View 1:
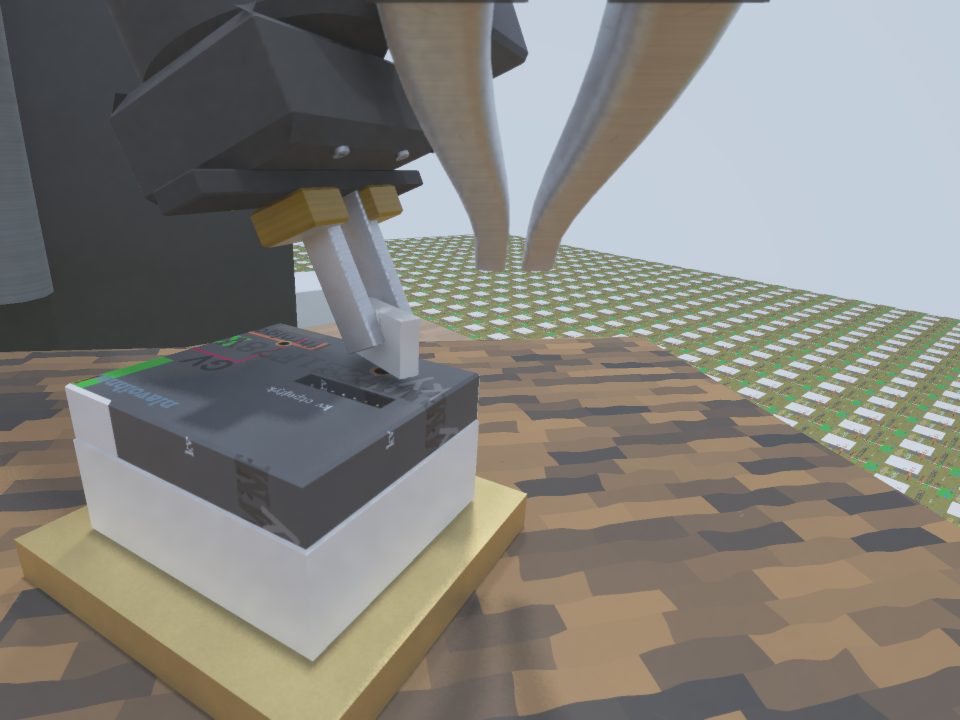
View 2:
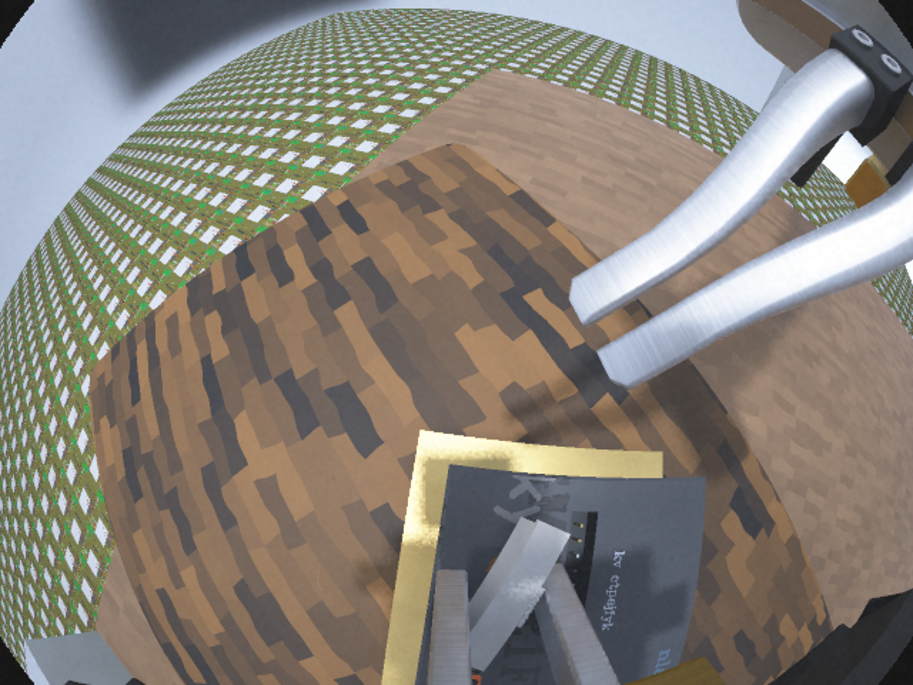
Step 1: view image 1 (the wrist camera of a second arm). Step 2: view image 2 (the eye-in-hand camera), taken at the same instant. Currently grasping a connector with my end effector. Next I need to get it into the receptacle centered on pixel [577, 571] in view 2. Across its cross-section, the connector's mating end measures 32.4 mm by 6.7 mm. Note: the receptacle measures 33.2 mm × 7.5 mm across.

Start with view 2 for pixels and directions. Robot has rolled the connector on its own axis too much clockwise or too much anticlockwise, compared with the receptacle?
clockwise
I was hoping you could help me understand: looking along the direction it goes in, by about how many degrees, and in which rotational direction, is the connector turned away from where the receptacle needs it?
22° clockwise
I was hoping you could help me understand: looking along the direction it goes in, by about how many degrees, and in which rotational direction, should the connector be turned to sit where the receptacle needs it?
22° counterclockwise
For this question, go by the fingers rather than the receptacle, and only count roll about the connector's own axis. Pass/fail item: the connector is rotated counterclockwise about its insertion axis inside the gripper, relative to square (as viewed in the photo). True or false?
False
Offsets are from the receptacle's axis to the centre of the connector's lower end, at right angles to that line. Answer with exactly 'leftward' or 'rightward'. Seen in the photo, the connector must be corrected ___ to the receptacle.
rightward
